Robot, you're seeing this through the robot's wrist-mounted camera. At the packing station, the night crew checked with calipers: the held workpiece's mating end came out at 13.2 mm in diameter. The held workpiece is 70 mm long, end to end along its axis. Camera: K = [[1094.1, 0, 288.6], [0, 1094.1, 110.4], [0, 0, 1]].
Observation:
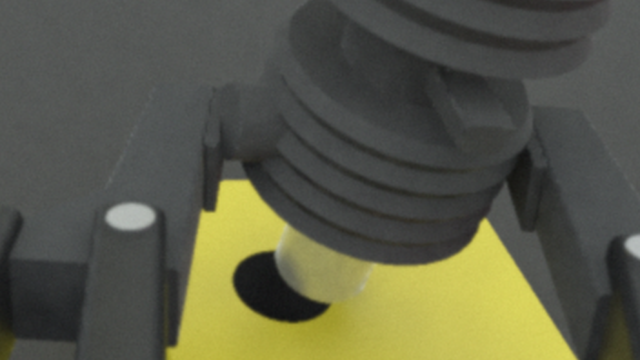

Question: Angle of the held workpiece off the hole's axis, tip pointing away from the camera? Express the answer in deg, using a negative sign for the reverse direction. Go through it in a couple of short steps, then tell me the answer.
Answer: If it were straight, the held workpiece would be seen about 49° from end-on
It's seen about 48° from end-on
Its back end leans 49 - 48 = 1° closer to the camera, so its tip points farther from the camera
Answer: 1
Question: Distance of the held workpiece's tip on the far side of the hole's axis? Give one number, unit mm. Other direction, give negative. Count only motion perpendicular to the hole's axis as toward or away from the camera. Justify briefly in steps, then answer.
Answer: Tip at (319, 268), hole at (283, 285)
Gap along the axis ≈ 4.0 mm
Pushed straight in, it lands at (314, 289)
Its miss has a component of 4.5 px farther from the camera
Scale that way ≈ 4.82 px/mm
Offset = 4.5 / 4.82 = 0.9 mm
Answer: 0.9
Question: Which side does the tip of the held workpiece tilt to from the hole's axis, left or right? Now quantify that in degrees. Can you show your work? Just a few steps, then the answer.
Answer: Tip at (319, 268)
30 mm back along its center line: (393, 101)
If it were straight, that would be at (369, 89)
The difference has a component of 26.0 px right
At about 8.14 px/mm, that's 26.0 / 8.14 = 3.2 mm
Its back end leans asin(3.2 / 30) = 6° that way, so its tip points left
Answer: 6° left
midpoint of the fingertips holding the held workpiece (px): (366, 128)
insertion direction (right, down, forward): [-0.19, 0.81, 0.55]
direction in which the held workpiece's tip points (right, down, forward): [-0.28, 0.77, 0.58]
